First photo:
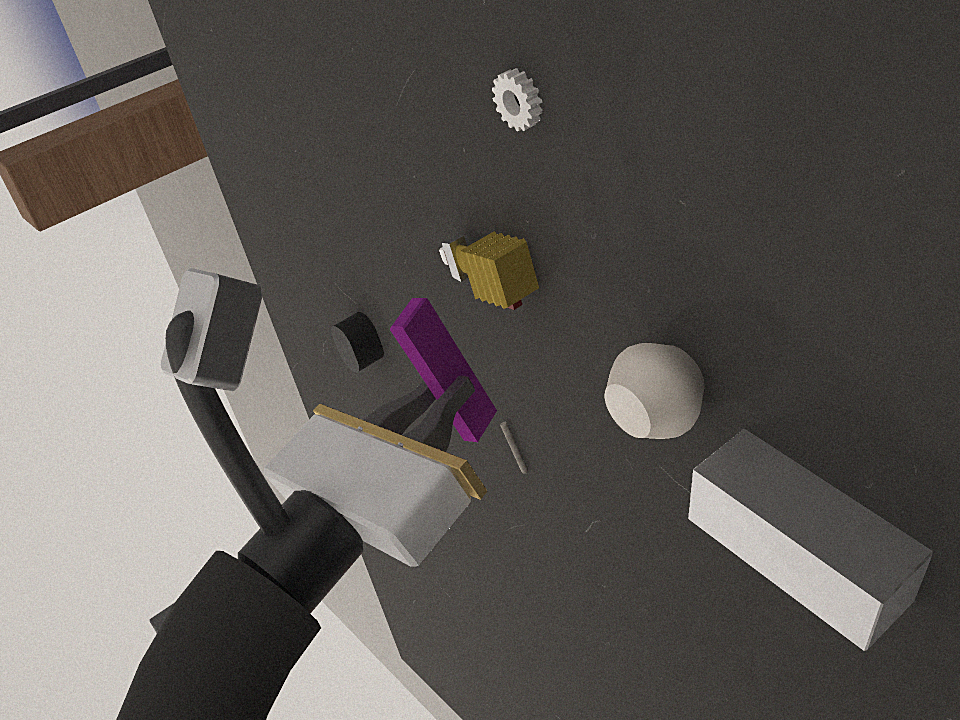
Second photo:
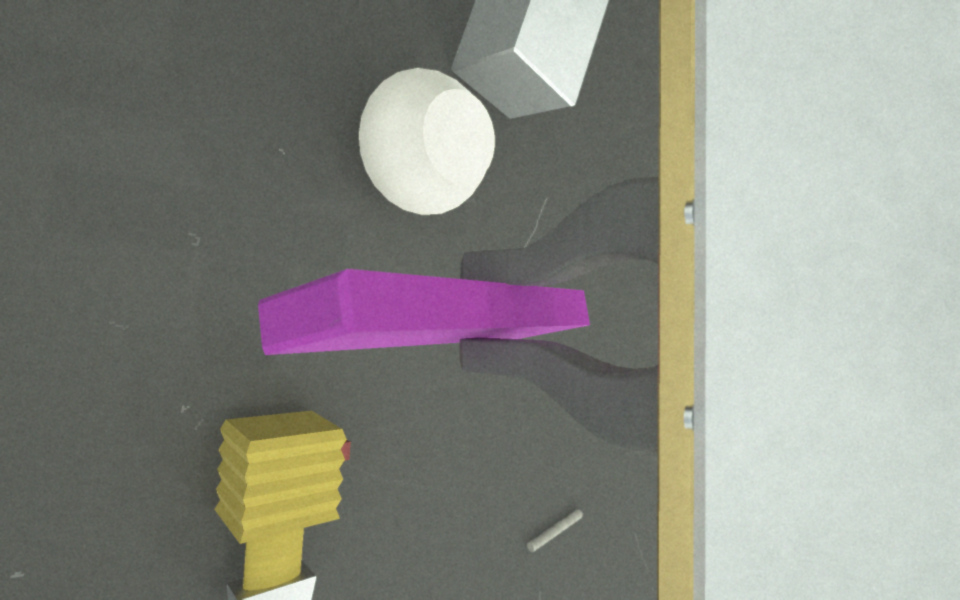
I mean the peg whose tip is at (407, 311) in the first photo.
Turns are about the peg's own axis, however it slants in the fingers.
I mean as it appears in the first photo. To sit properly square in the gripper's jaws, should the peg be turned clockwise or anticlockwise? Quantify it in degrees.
11 degrees clockwise
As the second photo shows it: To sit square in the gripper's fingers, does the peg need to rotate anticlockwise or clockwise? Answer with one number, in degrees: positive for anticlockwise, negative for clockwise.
-11
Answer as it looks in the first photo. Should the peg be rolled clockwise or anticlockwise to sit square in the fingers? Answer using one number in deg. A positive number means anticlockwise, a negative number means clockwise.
-11
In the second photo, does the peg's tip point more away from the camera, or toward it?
Toward
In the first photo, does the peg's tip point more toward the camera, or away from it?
Toward
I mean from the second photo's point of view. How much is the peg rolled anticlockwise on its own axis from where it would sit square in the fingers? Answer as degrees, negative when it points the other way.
11
